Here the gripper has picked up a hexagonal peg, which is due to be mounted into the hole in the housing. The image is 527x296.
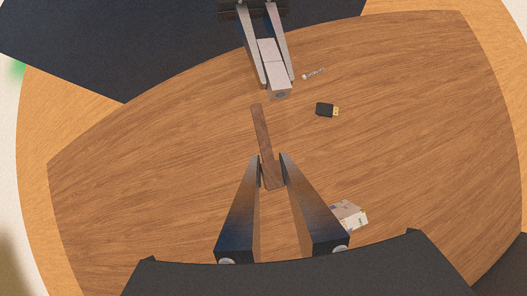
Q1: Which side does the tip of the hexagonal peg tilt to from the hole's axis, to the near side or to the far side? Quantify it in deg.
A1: near side, 10°

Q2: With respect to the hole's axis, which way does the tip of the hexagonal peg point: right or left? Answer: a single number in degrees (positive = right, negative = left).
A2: +1

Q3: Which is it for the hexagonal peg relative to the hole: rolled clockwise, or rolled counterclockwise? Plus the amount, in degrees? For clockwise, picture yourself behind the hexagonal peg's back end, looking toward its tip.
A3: Unclear from this view: somewhere between 22° clockwise and 16° counterclockwise. I'd look again from closer, or from another side.

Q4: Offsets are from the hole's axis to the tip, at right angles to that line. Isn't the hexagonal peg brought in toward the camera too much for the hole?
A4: Yes

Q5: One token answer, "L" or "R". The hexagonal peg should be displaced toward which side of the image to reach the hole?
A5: R

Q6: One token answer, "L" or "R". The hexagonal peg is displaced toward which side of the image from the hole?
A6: L

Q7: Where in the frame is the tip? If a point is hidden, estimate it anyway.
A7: [255, 104]

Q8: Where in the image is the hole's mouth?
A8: [280, 95]

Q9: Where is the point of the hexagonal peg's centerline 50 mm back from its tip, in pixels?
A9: [269, 164]

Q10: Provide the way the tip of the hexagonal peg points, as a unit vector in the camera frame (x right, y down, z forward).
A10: [-0.23, -0.97, 0.09]

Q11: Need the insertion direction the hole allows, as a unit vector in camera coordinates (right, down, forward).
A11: [-0.23, -0.94, 0.25]

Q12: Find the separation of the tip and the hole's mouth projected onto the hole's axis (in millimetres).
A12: 8.6 mm

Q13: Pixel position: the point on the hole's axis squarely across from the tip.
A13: [283, 103]

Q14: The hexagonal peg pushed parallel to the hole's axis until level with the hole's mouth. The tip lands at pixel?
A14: [253, 96]
